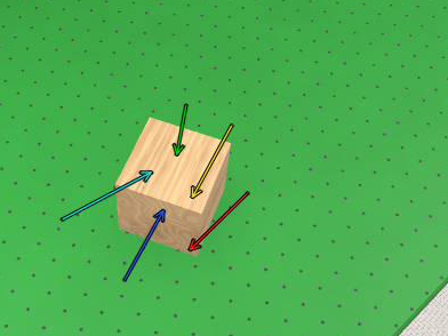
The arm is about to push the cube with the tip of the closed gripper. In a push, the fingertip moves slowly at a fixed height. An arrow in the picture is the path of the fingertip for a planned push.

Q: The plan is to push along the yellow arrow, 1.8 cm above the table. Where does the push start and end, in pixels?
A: From [231, 125] to [192, 197]

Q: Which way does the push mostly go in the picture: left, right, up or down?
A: down

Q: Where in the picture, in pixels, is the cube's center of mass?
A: [173, 187]

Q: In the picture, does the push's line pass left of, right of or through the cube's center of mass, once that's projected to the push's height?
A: Right of it

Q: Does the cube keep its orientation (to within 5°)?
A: No
